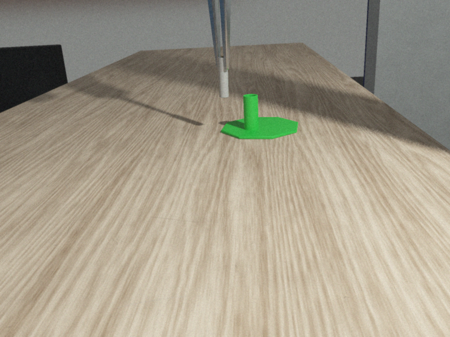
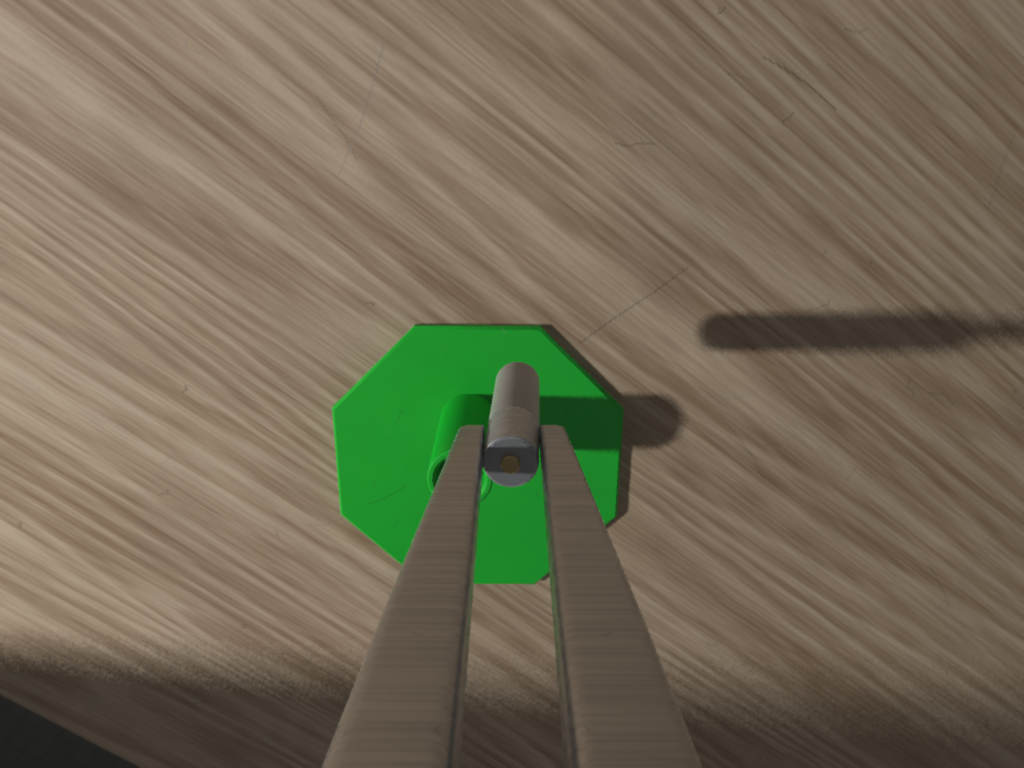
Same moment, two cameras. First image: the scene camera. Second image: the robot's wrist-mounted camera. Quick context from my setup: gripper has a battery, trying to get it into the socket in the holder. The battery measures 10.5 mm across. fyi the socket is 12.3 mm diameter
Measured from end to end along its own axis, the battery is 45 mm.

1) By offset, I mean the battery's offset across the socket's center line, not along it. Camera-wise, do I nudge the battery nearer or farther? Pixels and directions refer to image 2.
farther

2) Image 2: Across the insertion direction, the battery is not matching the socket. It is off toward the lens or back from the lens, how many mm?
Toward the lens, 27.3 mm.

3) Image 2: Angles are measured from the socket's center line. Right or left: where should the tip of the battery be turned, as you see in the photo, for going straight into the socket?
left

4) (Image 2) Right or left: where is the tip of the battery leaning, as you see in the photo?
right

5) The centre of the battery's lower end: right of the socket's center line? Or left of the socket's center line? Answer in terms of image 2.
right

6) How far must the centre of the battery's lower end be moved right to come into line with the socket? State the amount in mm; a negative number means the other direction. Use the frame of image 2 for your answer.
-12.4

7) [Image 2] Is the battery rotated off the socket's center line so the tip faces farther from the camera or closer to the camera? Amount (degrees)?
0°
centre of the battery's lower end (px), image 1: (224, 96)
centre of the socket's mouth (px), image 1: (250, 95)
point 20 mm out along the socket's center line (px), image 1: (249, 77)
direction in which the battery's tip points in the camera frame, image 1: [0.03, 0.92, 0.38]
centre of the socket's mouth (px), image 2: (459, 479)
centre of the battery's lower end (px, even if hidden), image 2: (517, 382)
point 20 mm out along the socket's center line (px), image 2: (454, 520)
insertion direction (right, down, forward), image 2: [0.00, -0.34, 0.94]
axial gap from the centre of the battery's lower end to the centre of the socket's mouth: 0.3 mm
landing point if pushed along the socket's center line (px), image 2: (517, 381)
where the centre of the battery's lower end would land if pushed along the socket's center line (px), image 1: (224, 97)
